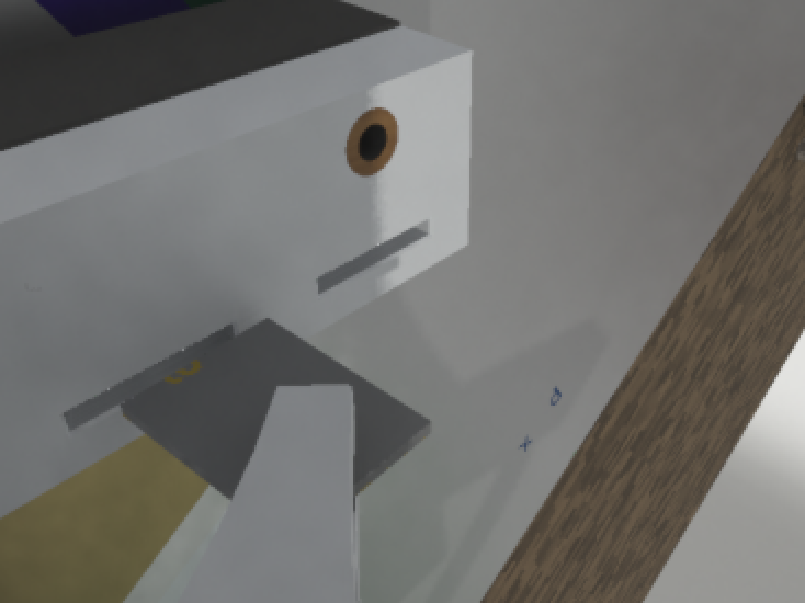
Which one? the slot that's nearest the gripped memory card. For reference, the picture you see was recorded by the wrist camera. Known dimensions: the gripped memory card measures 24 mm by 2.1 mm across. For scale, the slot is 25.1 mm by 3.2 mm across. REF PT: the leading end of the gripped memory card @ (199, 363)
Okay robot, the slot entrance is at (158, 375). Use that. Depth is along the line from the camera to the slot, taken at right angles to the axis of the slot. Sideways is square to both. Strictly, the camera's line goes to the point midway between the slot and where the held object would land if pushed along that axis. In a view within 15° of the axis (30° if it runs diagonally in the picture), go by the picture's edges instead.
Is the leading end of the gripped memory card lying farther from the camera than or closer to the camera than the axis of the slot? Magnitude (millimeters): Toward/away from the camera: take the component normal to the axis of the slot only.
2.4 mm farther
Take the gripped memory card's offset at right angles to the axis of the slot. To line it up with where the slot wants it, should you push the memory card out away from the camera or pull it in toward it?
Pull in
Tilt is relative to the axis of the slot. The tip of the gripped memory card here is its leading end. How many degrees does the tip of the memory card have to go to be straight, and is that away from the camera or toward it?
4°, away from the camera
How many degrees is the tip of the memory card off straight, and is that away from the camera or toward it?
4°, toward the camera
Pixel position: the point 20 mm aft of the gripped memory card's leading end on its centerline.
(299, 433)
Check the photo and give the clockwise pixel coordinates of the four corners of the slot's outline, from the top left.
(65, 415), (234, 324), (237, 342), (71, 433)
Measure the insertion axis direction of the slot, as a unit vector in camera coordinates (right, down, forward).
[-0.78, -0.41, 0.48]
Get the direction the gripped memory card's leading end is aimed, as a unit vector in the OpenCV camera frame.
[-0.80, -0.42, 0.42]
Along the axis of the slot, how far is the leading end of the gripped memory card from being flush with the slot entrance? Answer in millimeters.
1.8 mm
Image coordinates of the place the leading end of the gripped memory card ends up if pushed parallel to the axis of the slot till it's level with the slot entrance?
(191, 357)
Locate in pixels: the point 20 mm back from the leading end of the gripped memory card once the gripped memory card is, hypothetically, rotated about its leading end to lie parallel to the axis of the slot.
(293, 432)
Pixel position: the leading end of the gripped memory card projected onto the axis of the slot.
(165, 381)
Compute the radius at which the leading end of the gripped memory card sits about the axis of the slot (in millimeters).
5.2
